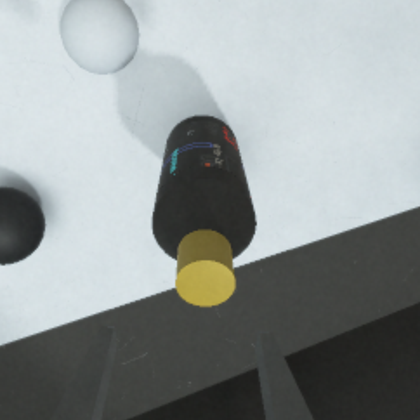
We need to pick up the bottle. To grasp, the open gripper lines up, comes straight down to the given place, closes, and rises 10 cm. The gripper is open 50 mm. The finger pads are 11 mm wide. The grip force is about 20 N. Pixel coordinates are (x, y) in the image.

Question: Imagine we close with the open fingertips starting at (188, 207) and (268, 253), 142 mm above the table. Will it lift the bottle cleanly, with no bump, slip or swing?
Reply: No
